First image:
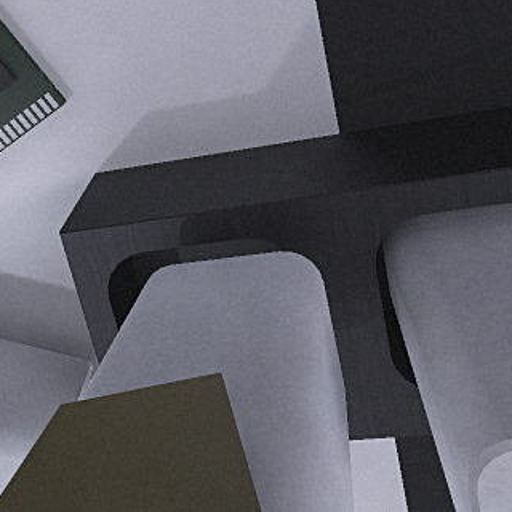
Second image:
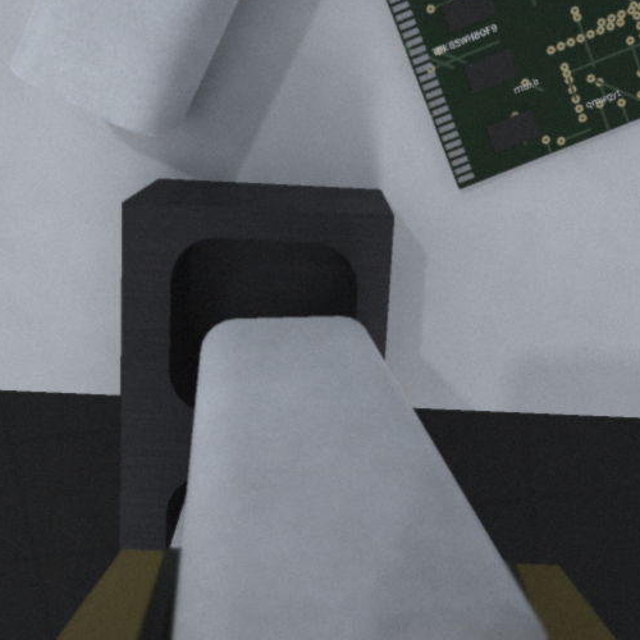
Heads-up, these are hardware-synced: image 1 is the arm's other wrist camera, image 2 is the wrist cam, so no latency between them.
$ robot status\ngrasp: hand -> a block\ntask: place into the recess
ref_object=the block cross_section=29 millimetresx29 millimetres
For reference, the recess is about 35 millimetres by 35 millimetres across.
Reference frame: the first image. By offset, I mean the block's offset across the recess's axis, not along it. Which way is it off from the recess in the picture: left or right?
Right
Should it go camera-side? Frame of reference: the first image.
No.
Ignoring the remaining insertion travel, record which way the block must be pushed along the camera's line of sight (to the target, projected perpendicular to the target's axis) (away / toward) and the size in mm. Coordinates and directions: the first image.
Away, 7 mm
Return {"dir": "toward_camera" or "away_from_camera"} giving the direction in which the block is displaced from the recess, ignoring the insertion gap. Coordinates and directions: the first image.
{"dir": "toward_camera"}
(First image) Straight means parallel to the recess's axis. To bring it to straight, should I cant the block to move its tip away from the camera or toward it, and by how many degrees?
Tip toward the camera, 8°
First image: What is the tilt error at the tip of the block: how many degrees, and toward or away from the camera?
8° away from the camera
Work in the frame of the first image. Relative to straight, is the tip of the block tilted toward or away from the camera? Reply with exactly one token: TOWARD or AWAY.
AWAY
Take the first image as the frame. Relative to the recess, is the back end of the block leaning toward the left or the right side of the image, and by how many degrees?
Toward the left side, 5 degrees
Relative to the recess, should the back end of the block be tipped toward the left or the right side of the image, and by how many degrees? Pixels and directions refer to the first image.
Toward the right side, 5 degrees
